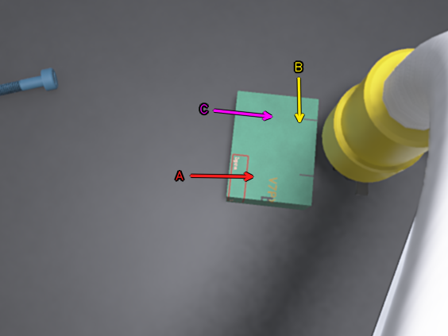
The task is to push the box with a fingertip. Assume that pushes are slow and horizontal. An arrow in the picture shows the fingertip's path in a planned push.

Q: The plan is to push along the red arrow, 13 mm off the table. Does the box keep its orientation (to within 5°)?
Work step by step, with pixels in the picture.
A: The push goes from [191, 175] to [251, 176].
In the picture, it goes mostly right.
The center of mass is at [271, 151].
The push's line passes below the center of mass.
Pushing right, below the center of mass, turns it counterclockwise.
Answer: No.
